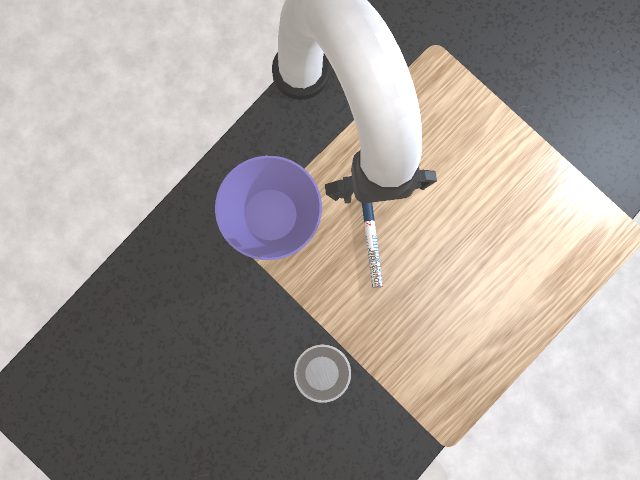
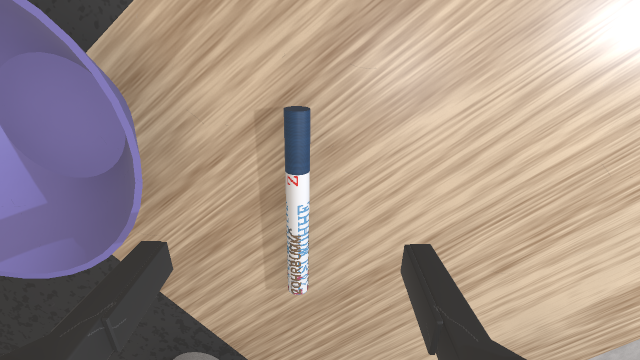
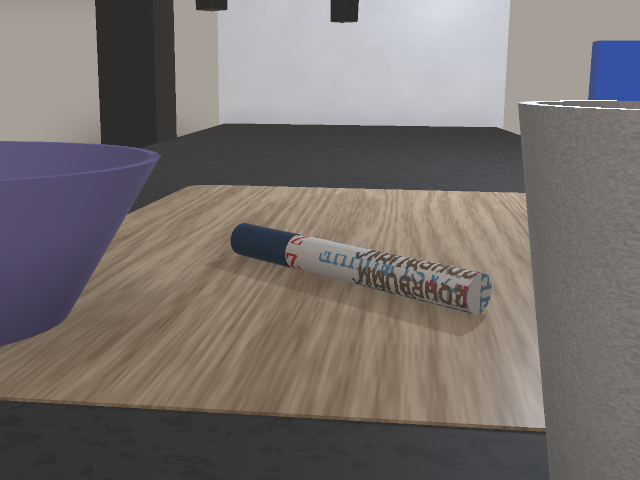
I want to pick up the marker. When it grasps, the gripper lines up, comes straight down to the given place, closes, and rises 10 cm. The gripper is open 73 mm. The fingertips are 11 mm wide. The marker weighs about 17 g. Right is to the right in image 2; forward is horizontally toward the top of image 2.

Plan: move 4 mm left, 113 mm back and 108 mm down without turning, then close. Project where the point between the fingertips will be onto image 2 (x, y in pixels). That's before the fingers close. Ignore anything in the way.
[302, 284]

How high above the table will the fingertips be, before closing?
7 mm

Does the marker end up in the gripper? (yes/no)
yes

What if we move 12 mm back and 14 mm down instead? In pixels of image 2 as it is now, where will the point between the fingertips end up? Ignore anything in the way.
[291, 257]

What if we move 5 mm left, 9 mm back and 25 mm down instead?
[282, 234]
